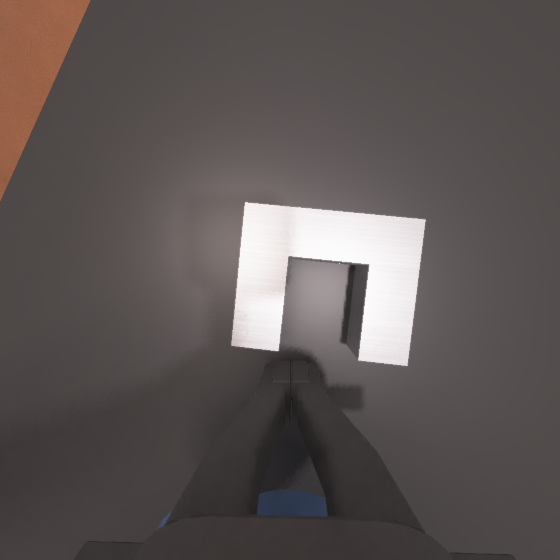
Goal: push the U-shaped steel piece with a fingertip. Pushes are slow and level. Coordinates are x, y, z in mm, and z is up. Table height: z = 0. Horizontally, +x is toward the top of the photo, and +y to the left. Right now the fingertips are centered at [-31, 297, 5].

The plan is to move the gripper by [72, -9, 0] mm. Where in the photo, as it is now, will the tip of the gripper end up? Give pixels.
[310, 223]

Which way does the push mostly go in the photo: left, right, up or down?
up

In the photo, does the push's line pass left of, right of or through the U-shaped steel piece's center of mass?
Left of it

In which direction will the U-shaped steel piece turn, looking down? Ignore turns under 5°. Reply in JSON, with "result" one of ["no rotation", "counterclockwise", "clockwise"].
{"result": "clockwise"}

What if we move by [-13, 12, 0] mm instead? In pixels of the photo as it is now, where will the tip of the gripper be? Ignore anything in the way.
[265, 405]

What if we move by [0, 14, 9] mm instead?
[258, 387]
